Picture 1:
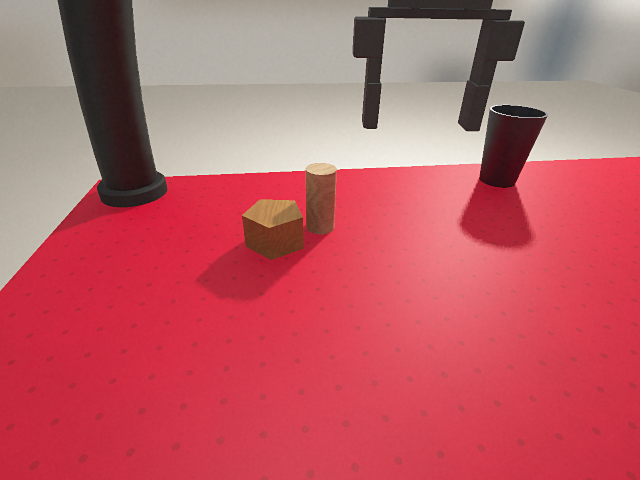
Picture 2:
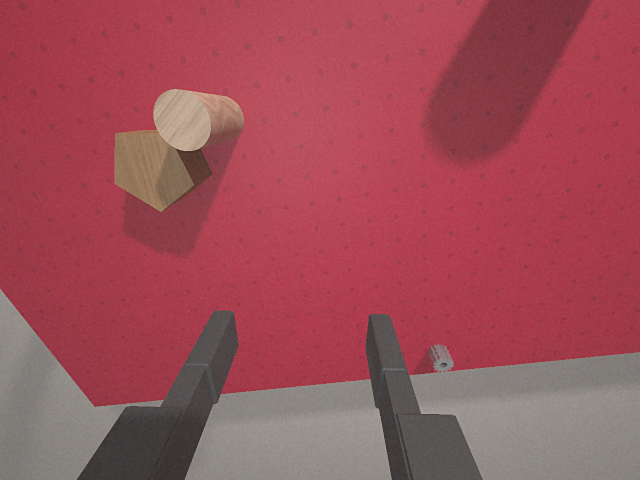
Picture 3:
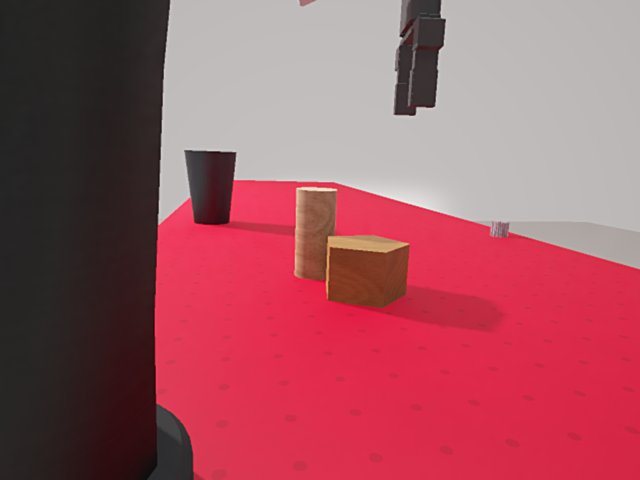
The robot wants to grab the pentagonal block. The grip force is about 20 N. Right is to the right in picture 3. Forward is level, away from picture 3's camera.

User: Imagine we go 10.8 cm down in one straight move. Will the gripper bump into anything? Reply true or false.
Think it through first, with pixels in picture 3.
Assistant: Path of the gripper's tip: (412, 111) to (404, 214)
Height above the table: 15.6 cm to 4.8 cm
Nothing is in the way.
Answer: false
